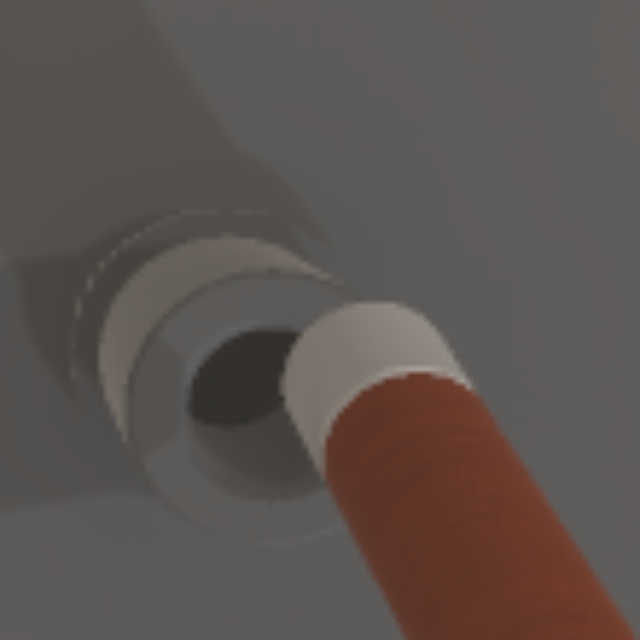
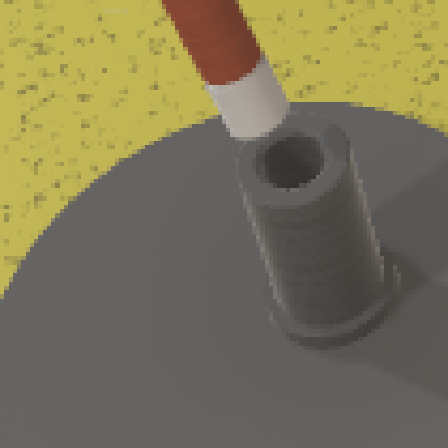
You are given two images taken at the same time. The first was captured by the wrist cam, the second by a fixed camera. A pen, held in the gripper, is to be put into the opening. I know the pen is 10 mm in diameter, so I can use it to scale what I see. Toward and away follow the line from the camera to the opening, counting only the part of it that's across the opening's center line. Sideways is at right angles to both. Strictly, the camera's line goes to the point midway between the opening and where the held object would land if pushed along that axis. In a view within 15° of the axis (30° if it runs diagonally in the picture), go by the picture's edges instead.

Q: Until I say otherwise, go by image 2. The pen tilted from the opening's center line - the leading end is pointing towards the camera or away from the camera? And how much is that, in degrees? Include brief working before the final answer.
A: If it were straight, the pen would be seen about 40° from end-on
It's seen about 57° from end-on
Its rear end leans 57 - 40 = 17° away from the camera, so its leading end points towards the camera
=> 17° towards
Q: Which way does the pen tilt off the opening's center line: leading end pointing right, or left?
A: right
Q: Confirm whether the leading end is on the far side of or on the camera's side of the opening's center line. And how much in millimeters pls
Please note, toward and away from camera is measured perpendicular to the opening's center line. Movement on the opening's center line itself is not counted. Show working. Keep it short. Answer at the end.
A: Leading end at x=261, y=121, opening at x=292, y=158
Gap along the axis ≈ 16.8 mm
Pushed straight in, it lands at x=282, y=186
Its miss has a component of 23.6 px towards the camera
Scale that way ≈ 4.94 px/mm
Offset = 23.6 / 4.94 = 4.8 mm
=> 4.8 mm to the camera's side
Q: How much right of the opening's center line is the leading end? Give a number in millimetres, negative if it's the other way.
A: -2.9
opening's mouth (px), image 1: x=273, y=408
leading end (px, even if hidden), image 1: x=363, y=371
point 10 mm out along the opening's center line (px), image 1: x=289, y=427
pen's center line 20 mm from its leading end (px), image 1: x=446, y=514
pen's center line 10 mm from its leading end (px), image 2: x=236, y=72
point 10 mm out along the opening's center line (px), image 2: x=280, y=119
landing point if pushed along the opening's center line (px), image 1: x=329, y=343
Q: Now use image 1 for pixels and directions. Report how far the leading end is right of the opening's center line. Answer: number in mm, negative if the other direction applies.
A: 3.7
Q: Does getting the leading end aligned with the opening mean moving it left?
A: yes
